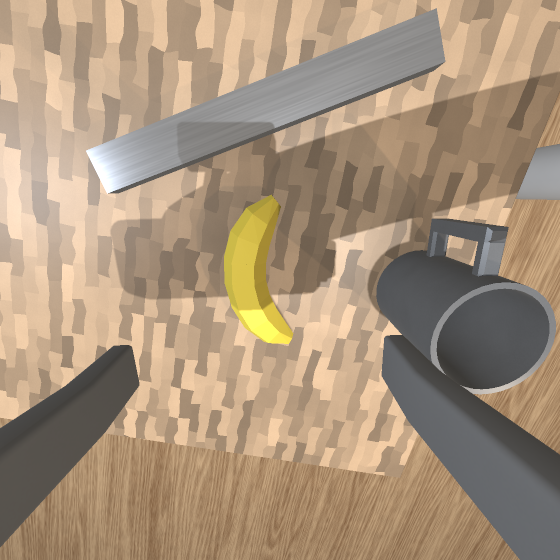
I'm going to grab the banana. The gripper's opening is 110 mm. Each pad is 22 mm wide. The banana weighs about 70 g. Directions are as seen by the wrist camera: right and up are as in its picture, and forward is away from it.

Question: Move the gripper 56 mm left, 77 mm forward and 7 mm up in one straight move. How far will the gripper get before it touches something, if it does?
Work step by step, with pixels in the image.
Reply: Path of the gripper's tip: [259, 361] to [187, 322]
Height above the table: 125 mm to 49 mm
Nothing is in the way.
Answer: All the way

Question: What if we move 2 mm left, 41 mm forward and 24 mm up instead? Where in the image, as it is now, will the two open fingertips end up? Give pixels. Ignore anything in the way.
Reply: [167, 304] and [354, 297]

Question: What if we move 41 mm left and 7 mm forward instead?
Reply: [55, 362] and [290, 353]
